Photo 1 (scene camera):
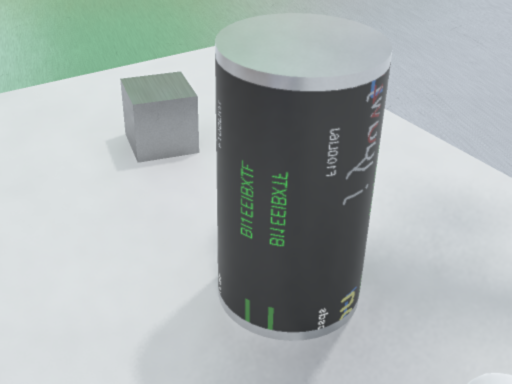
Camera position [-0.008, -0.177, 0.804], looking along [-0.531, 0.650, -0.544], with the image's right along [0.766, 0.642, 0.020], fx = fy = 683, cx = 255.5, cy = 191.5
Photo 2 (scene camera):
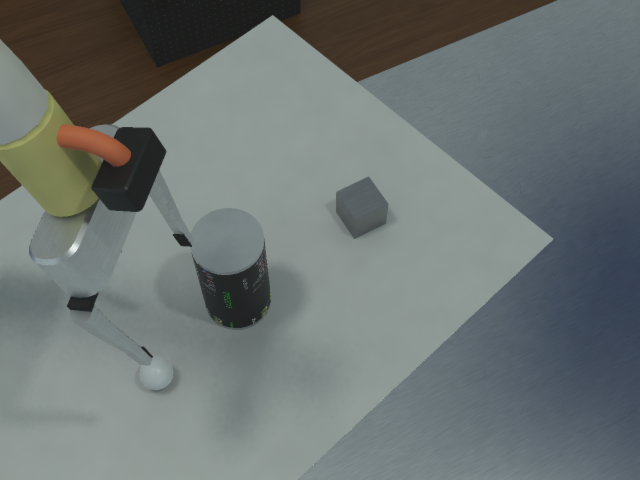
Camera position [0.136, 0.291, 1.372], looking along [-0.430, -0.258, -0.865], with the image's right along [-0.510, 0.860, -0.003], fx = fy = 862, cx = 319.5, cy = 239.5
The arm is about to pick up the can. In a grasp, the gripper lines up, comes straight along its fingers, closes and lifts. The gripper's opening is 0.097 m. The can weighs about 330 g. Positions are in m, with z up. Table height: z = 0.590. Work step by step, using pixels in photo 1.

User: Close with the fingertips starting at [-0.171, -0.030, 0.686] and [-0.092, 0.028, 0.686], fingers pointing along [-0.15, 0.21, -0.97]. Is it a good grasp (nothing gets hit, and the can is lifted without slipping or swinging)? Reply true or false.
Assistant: Open fingertips: [166, 134] and [438, 148]
Their height above the table: 0.096 m
Way in: clear.
The fingers overlap it by 0.025 m from their tips.
They meet a corner or a slope.
That's too steep for friction to hold.
Answer: false
